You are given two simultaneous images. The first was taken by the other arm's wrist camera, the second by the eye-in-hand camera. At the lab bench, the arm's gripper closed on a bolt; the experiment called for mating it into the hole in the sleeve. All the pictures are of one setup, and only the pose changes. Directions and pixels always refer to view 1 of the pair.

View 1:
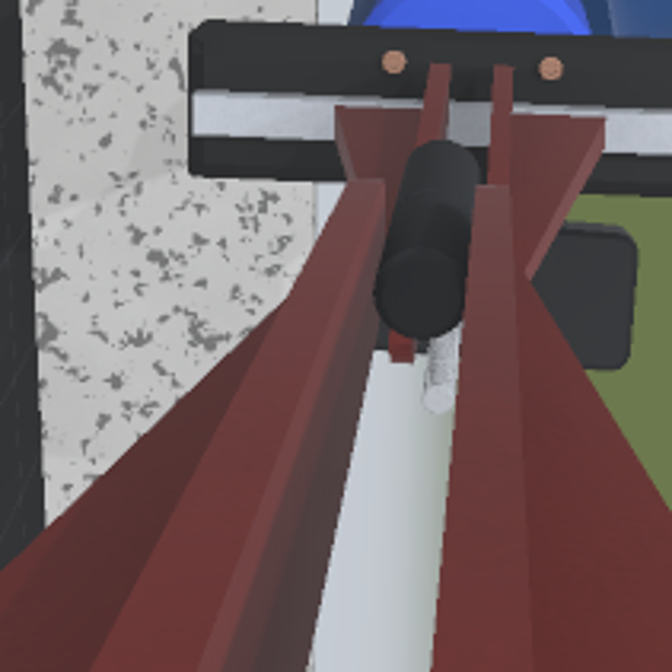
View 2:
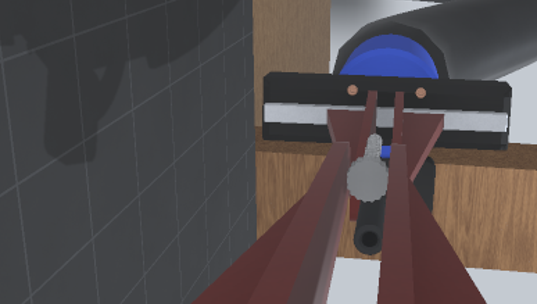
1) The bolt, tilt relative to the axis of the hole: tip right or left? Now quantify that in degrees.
0°
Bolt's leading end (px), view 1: (438, 400)
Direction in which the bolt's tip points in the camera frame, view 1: [-0.03, 0.20, -0.98]

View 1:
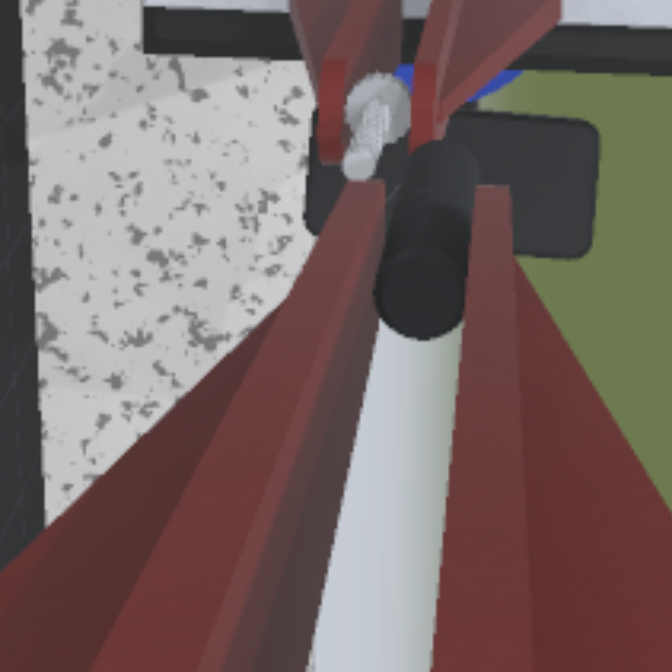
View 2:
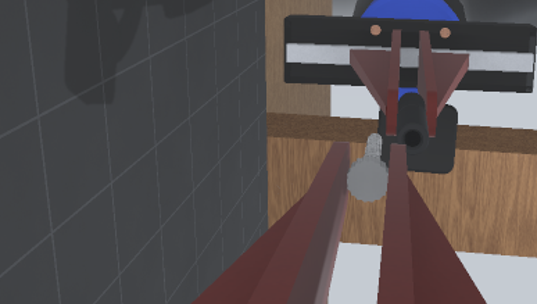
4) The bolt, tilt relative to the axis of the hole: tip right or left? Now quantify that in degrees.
0°
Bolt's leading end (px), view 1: (358, 166)
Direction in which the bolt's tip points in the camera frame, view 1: [-0.03, 0.20, -0.98]

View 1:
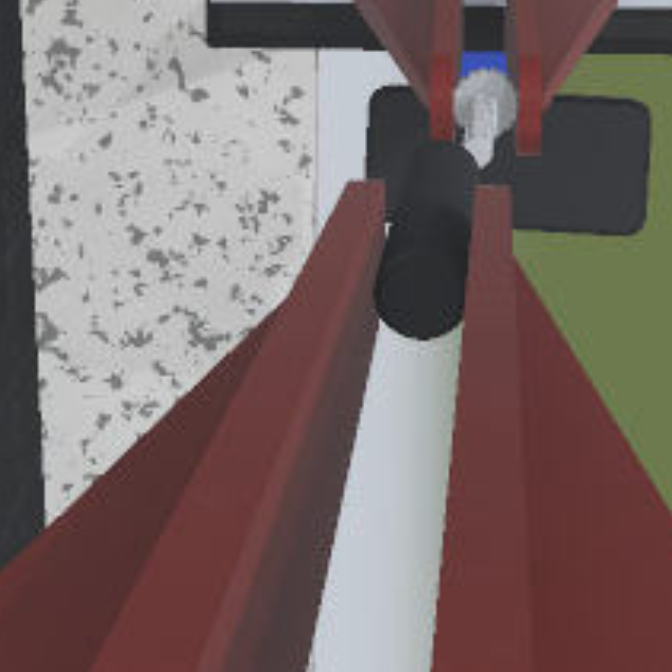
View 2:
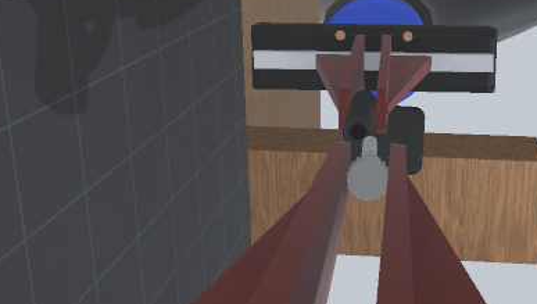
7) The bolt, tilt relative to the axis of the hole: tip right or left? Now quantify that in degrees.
1° left
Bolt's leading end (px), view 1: (475, 153)
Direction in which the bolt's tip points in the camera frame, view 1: [-0.05, 0.18, -0.98]
